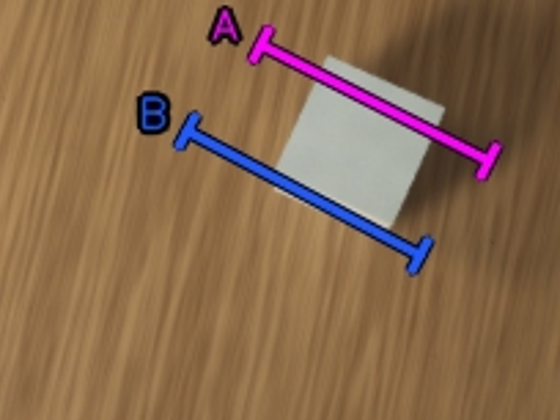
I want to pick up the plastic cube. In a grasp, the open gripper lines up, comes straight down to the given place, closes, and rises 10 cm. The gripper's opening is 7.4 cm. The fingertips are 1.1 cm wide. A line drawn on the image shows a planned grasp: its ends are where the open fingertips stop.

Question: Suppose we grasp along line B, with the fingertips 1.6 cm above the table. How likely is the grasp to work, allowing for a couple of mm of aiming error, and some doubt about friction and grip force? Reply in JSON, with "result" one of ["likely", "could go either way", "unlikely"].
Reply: {"result": "likely"}
